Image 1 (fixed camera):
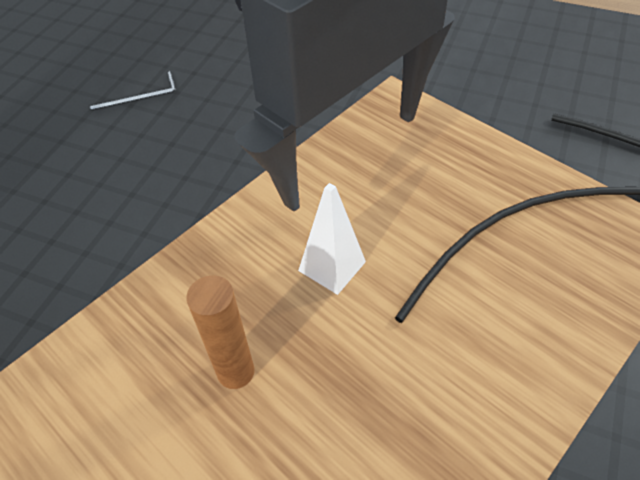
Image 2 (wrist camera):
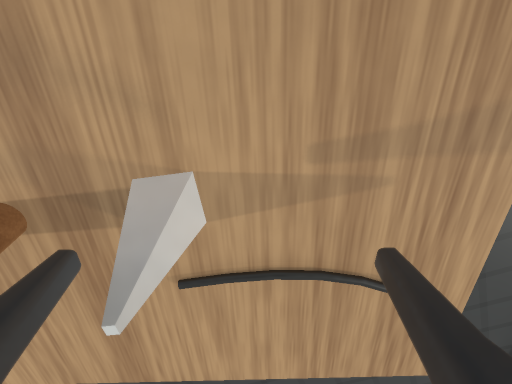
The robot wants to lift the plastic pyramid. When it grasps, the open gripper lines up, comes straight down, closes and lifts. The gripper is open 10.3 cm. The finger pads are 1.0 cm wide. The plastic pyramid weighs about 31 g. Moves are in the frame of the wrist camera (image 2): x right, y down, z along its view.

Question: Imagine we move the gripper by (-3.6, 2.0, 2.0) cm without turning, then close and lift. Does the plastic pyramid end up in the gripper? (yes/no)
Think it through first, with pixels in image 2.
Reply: Open fingertips: (19, 296) and (268, 295)
Their height above the table: 5.7 cm
Way in: clear.
The fingers overlap it by 0.9 cm from their tips.
They only catch its edge, so the first finger pushes it aside.
Answer: no

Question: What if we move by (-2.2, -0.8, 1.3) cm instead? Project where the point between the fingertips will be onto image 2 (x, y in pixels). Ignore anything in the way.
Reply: (175, 230)

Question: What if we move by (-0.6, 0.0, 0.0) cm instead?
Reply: (211, 257)

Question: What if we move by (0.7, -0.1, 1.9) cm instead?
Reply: (249, 244)
